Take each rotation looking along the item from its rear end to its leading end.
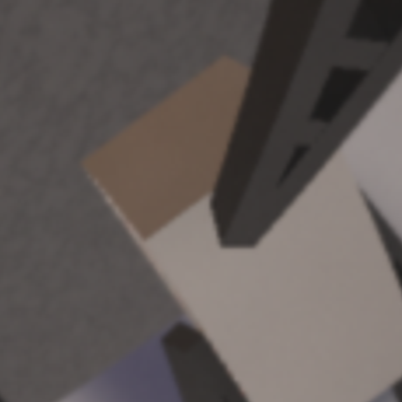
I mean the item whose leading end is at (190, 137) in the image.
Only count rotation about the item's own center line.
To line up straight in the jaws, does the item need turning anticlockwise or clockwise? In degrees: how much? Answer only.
clockwise, 17 degrees
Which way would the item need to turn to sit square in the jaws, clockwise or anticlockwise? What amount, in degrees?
clockwise, 17 degrees
